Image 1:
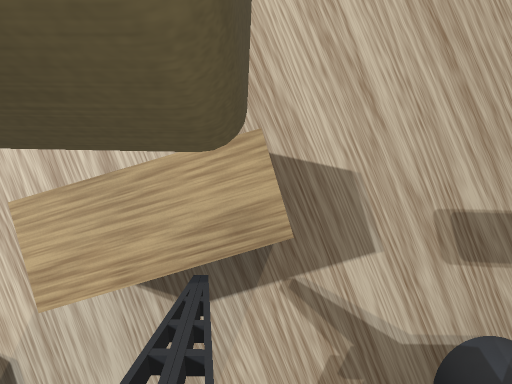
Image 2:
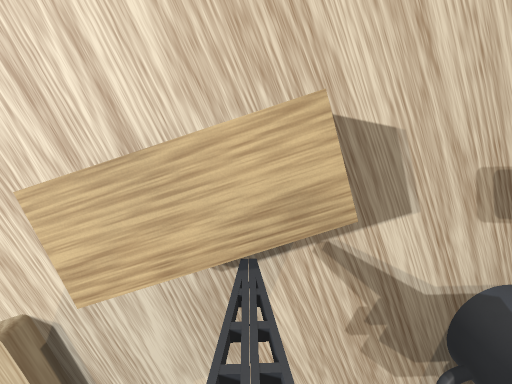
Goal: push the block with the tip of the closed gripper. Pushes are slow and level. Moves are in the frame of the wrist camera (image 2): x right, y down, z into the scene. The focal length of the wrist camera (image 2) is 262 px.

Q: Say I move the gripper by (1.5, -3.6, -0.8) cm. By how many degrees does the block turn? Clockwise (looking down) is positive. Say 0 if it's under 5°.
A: -20
